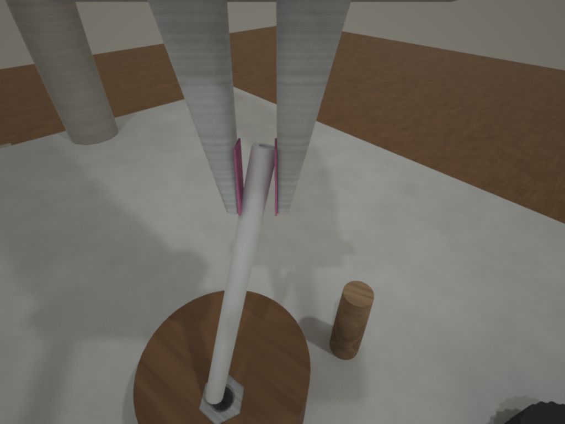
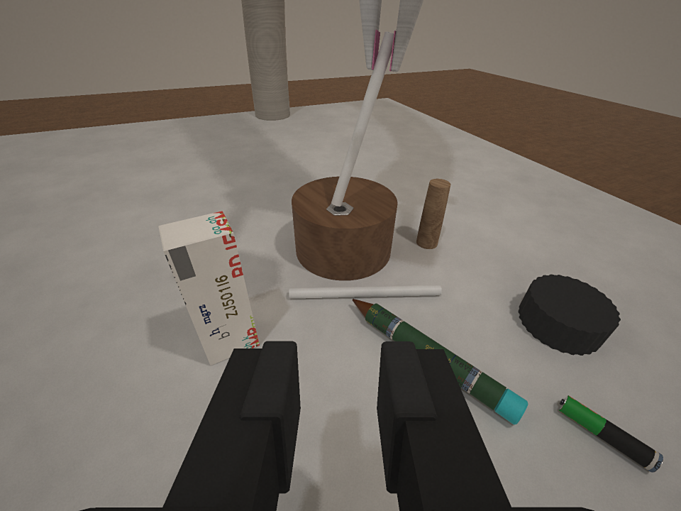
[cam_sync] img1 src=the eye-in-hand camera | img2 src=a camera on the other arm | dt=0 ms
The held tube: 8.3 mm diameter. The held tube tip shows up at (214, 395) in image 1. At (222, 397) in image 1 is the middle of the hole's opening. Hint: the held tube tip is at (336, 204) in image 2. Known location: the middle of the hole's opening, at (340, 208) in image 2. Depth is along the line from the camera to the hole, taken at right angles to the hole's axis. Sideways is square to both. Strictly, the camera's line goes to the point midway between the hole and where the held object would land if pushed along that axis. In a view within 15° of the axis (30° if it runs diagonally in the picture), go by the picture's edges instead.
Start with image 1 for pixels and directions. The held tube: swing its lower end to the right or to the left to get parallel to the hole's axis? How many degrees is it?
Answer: Right, 19°
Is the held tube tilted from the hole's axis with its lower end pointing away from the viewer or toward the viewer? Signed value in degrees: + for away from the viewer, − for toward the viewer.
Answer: -8
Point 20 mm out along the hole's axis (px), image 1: (216, 380)
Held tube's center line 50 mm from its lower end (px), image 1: (230, 315)
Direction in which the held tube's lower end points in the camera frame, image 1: [-0.22, 0.89, 0.40]
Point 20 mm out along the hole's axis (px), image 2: (340, 185)
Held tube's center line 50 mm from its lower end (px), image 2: (356, 142)
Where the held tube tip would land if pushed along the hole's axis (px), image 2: (336, 207)
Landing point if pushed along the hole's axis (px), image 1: (215, 397)
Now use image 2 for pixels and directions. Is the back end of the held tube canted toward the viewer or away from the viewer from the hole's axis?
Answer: Away
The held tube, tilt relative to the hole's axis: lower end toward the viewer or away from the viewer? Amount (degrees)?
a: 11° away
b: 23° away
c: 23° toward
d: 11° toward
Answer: d
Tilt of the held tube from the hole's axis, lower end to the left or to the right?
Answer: Left
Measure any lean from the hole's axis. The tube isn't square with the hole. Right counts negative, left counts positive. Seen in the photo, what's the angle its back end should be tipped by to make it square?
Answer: 17°
